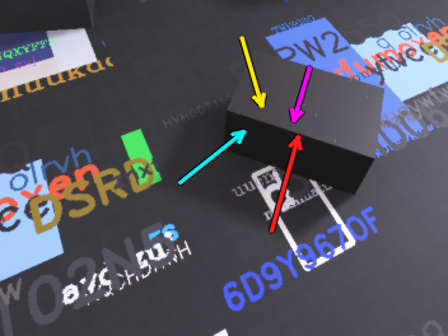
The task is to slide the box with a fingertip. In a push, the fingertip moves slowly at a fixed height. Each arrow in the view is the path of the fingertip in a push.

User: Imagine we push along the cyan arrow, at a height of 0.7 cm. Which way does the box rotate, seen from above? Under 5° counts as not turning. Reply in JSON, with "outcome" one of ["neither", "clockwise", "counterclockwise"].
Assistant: {"outcome": "clockwise"}
